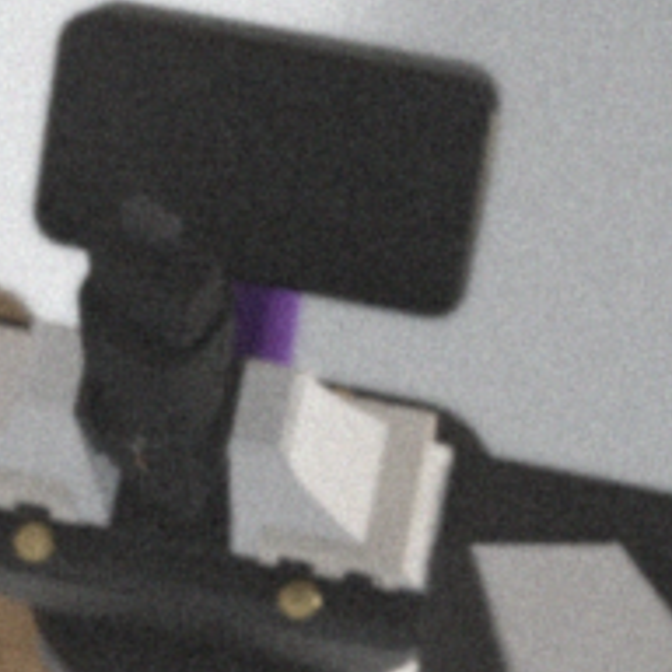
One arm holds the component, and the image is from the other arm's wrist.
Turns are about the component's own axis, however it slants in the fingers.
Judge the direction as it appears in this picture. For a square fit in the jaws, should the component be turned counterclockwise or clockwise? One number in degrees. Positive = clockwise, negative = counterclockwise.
-24
